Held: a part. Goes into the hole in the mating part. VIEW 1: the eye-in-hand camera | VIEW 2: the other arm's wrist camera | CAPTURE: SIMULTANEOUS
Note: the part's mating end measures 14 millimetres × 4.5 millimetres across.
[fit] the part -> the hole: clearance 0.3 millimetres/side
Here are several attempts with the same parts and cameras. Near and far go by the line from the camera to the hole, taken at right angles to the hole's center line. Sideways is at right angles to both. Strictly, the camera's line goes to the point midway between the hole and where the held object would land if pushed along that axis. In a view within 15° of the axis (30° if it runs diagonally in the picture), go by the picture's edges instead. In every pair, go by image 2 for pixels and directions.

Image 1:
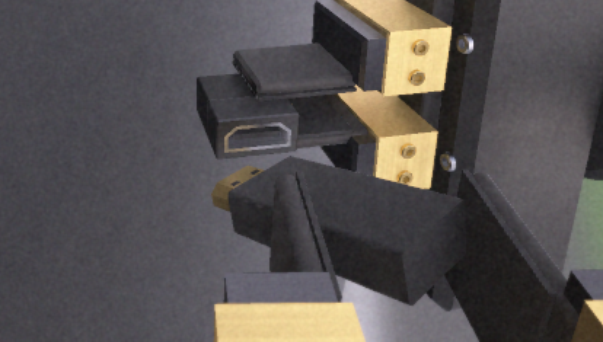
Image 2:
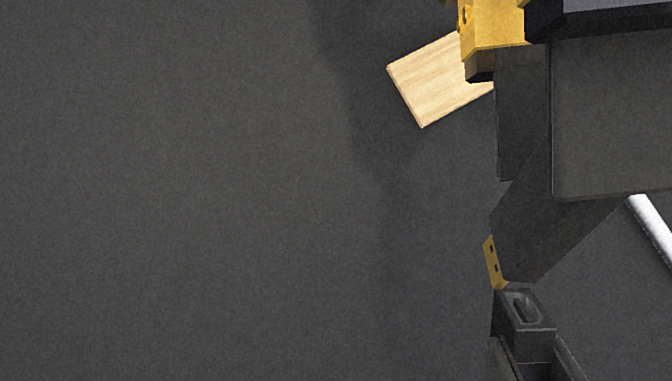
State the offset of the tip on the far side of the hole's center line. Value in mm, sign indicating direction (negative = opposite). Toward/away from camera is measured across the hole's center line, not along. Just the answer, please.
5
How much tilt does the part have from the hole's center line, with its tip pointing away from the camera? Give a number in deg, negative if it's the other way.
24.4
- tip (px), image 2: [494, 267]
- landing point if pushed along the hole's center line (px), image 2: [492, 291]

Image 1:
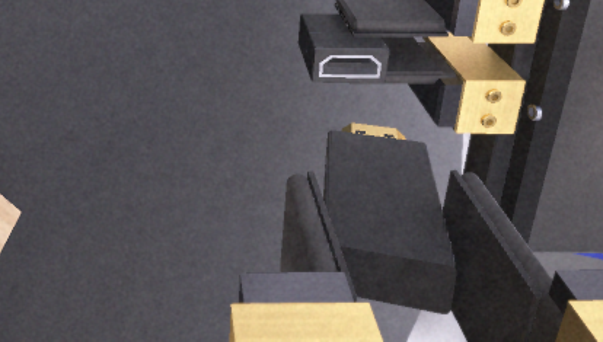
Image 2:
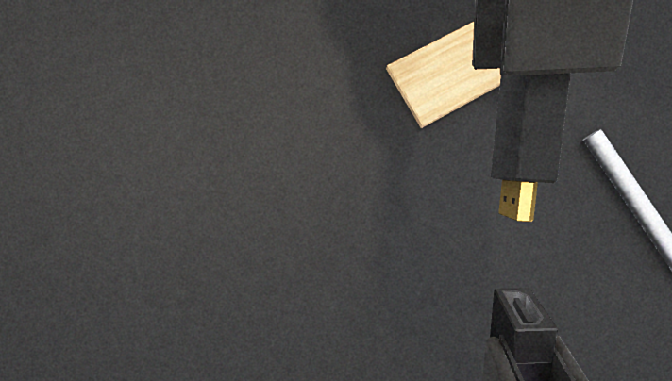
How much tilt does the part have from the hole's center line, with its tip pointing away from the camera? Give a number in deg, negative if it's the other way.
-13.8
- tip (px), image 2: [516, 217]
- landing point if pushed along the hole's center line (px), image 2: [507, 306]

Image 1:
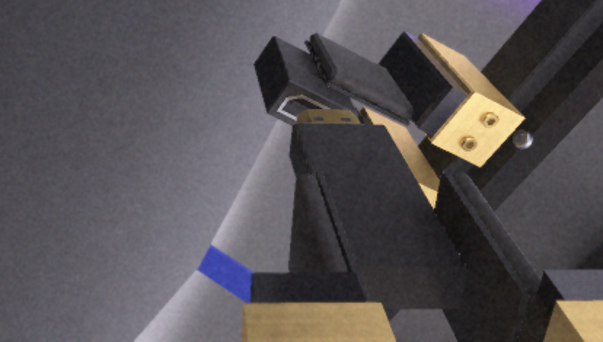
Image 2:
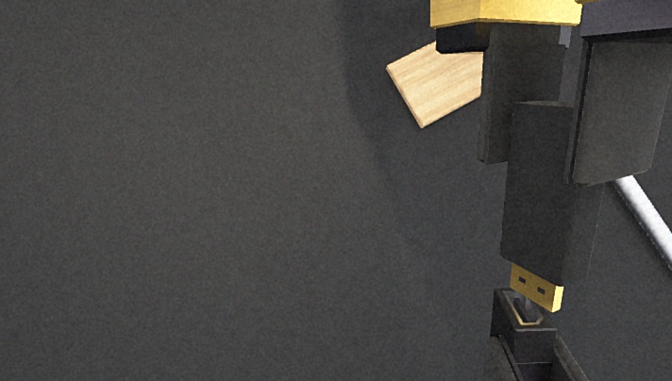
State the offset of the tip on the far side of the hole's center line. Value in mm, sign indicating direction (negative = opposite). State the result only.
0
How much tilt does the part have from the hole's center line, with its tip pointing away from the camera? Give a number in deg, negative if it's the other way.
0.3
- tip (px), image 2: [535, 297]
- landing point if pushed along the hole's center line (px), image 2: [534, 308]
